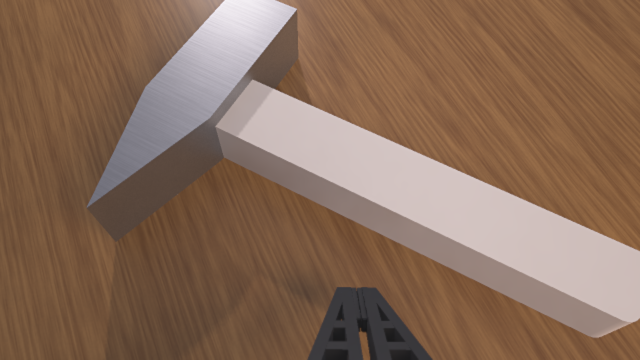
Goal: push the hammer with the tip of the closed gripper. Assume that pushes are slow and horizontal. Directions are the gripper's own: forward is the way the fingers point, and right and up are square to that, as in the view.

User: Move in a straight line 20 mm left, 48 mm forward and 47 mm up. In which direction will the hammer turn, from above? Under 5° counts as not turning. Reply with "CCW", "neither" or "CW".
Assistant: CCW
